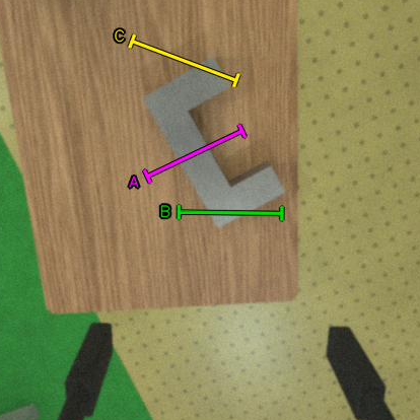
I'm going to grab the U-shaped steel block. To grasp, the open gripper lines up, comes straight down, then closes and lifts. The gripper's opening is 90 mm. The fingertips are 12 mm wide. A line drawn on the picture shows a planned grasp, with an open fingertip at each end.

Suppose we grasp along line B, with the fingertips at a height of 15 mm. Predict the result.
It slips out as the fingers close.
